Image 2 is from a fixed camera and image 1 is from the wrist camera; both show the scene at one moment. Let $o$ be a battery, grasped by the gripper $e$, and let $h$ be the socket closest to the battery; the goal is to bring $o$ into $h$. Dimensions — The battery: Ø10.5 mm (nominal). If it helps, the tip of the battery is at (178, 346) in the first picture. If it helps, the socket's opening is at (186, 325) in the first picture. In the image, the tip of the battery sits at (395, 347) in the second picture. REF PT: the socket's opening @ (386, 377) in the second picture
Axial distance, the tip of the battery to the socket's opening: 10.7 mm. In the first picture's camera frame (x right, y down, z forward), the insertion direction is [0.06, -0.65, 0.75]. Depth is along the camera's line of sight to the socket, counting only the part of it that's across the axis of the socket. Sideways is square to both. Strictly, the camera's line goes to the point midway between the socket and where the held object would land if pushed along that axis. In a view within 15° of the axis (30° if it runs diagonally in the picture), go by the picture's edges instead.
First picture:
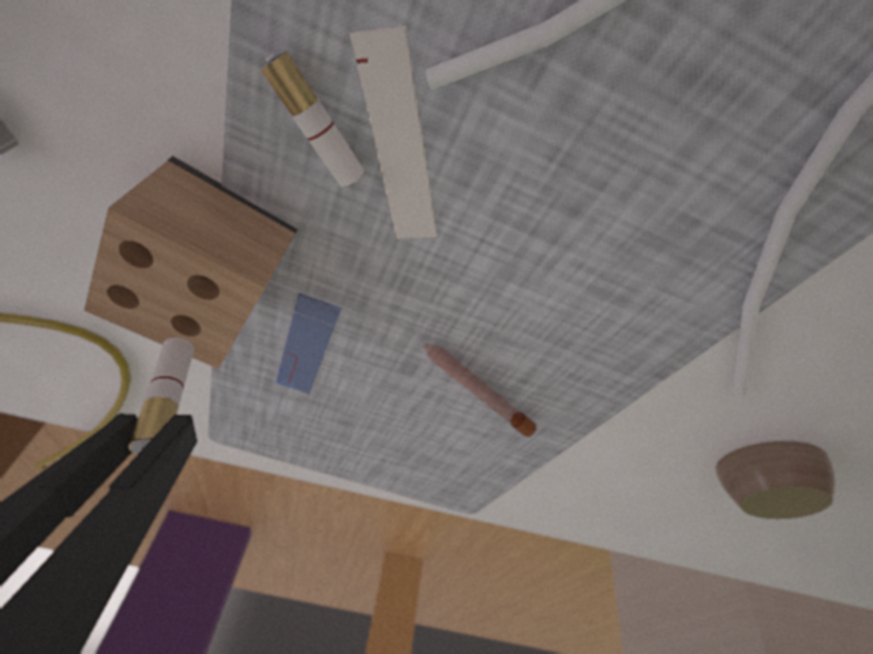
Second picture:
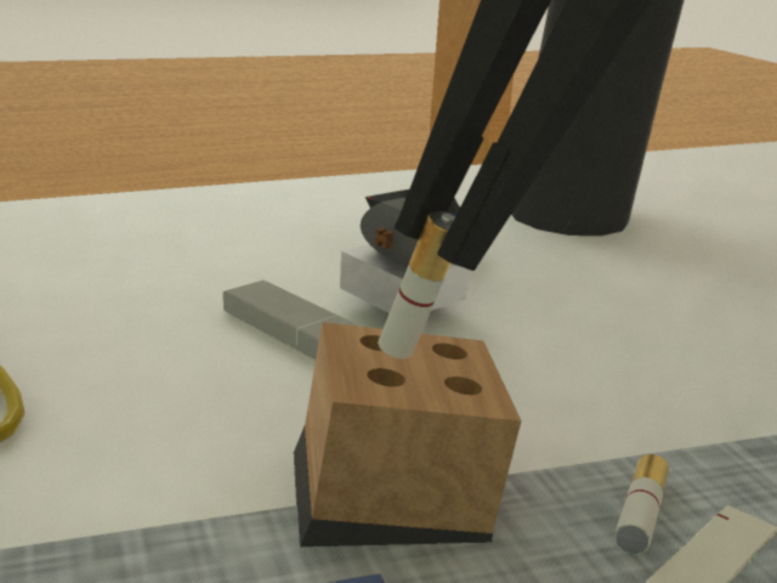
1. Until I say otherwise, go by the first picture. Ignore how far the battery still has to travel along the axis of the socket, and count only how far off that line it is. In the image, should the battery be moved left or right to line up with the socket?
Left
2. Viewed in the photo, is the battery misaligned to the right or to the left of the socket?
Right
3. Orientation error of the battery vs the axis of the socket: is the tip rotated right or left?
Left
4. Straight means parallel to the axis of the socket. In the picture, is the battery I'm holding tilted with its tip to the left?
Yes
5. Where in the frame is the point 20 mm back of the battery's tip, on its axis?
(166, 387)
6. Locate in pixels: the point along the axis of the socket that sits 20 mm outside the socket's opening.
(160, 362)
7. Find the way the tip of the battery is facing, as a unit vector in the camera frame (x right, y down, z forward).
[-0.19, -0.67, 0.72]
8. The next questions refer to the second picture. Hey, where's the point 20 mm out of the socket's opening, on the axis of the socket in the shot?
(398, 315)
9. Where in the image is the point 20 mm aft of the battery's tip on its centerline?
(417, 292)
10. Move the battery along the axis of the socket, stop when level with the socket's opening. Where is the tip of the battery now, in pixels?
(388, 380)
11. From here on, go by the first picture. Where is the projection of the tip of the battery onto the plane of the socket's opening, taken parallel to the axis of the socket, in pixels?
(191, 327)
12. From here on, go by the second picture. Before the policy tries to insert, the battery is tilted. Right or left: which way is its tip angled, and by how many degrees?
Left, 9 degrees
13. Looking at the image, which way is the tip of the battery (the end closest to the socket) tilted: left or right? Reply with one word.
left
